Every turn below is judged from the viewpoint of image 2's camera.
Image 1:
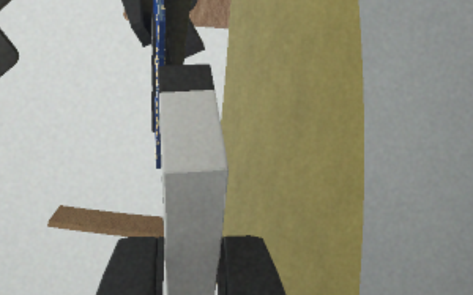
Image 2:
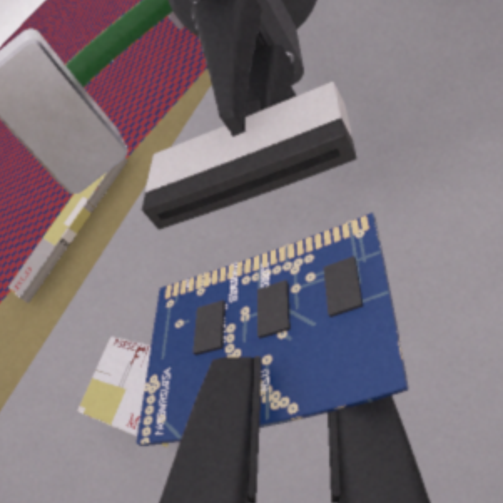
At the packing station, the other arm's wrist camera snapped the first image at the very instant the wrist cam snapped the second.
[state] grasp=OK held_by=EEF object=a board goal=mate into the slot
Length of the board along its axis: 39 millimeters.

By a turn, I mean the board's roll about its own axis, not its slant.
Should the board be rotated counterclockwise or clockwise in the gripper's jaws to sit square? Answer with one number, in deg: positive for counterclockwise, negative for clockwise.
-26

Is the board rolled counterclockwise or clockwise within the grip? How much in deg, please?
counterclockwise, 26 degrees
